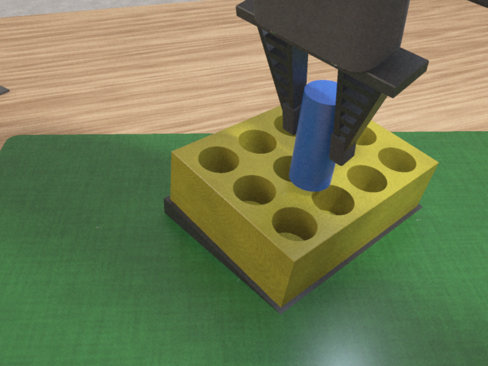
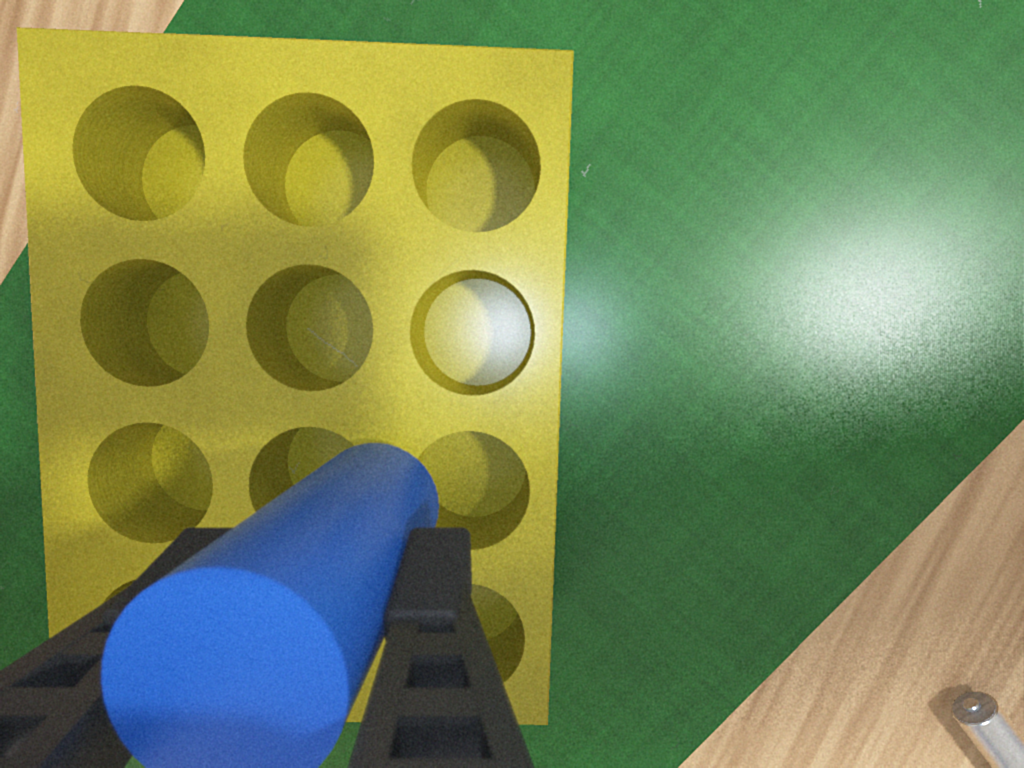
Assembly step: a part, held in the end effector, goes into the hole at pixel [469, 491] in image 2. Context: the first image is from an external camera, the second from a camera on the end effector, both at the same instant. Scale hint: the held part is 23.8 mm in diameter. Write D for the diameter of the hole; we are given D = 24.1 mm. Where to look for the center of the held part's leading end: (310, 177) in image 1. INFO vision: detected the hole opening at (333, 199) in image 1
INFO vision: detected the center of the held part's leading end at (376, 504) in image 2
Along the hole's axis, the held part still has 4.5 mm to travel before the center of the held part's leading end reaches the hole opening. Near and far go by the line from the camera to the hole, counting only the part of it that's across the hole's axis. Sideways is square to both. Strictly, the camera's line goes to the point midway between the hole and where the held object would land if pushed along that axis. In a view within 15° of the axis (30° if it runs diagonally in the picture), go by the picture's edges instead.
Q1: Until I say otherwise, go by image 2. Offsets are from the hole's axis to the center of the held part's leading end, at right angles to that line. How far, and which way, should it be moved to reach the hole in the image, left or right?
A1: 15.1 mm right

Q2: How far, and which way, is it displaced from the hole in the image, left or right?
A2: 15.1 mm left

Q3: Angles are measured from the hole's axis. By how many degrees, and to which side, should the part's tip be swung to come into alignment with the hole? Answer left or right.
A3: 2 degrees, left

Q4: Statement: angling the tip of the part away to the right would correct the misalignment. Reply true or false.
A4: false

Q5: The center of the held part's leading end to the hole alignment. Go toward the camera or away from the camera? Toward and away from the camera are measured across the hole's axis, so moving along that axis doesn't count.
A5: toward

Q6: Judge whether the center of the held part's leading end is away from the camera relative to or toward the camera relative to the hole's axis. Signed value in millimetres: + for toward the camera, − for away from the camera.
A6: -8.6

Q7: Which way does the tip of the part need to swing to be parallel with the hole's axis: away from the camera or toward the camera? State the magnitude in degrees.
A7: away, 2 deg

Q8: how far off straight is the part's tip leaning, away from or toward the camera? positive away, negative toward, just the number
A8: -2°
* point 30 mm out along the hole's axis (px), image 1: (347, 157)
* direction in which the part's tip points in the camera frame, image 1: [-0.08, 0.75, 0.65]
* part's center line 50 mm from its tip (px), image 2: (250, 656)
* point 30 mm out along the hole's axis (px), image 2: (456, 548)
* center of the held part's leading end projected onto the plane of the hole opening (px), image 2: (381, 497)
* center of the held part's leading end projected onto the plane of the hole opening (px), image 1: (308, 183)

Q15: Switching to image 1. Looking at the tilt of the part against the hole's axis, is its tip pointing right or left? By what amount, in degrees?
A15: right, 3 deg

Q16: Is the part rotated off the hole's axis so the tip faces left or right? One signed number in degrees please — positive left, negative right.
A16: -3
